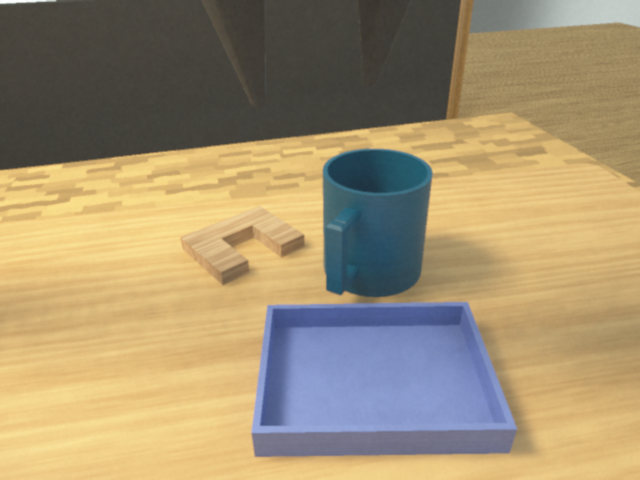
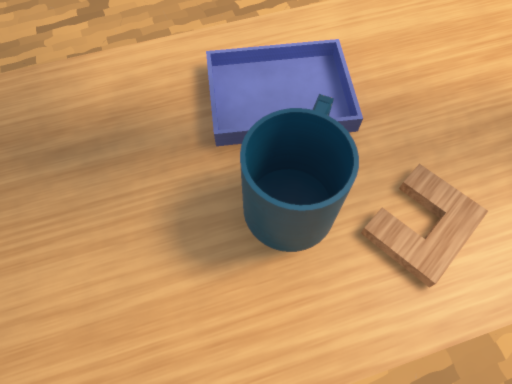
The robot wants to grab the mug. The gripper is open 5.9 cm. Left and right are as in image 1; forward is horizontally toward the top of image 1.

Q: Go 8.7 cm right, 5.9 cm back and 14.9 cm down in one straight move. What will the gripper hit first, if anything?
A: Nothing
